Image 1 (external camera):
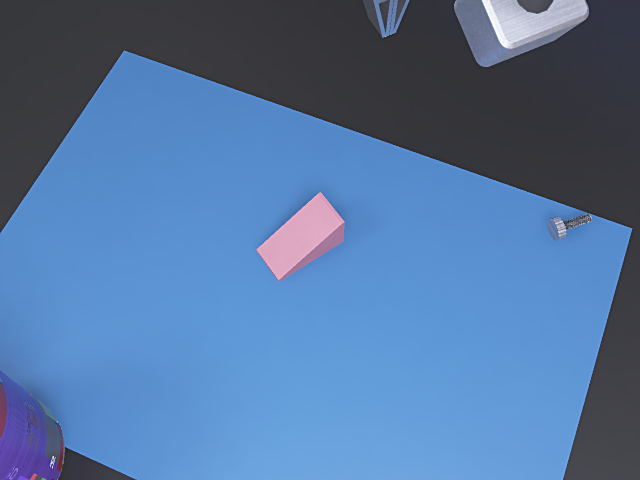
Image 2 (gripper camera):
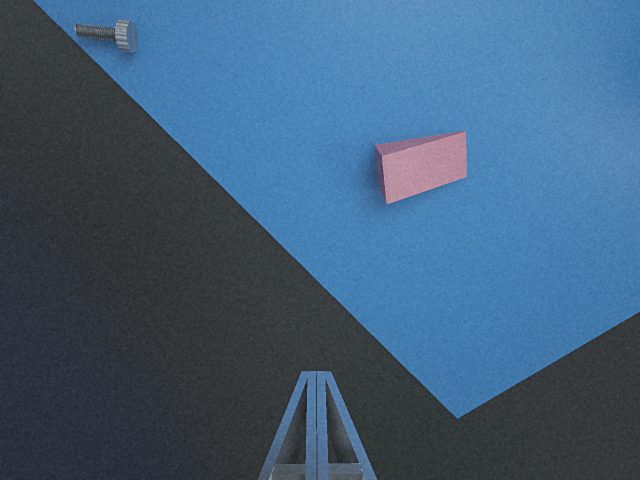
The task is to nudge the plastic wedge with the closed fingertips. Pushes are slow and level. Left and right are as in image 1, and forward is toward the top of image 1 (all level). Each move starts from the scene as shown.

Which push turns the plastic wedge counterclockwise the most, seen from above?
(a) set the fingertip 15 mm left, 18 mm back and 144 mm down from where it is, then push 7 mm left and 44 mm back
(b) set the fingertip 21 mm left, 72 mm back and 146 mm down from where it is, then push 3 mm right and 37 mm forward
(b)

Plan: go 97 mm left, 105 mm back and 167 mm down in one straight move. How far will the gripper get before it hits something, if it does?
About 199 mm

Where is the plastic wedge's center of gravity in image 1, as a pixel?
(308, 234)

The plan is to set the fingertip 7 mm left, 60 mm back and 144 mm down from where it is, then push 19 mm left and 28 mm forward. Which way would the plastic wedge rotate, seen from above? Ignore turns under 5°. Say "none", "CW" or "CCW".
CCW

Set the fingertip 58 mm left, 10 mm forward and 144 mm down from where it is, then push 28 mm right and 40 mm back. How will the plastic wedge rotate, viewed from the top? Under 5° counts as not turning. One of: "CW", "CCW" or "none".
CW

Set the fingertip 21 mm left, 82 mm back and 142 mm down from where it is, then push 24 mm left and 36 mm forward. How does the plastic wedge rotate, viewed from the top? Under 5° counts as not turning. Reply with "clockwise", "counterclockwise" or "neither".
clockwise

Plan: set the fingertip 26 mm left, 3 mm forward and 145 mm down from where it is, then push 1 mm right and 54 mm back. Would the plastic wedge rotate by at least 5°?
Yes.

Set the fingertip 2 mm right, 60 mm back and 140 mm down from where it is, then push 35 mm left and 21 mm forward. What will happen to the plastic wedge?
It slides, and turns counterclockwise by about 35° (seen from above).
